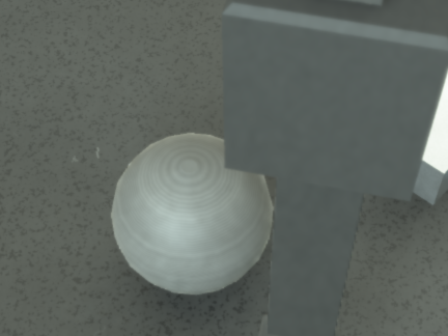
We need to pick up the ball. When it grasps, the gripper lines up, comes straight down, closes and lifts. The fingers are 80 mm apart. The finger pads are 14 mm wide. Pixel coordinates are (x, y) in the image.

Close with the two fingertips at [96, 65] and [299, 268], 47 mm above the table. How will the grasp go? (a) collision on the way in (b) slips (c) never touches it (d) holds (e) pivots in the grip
c
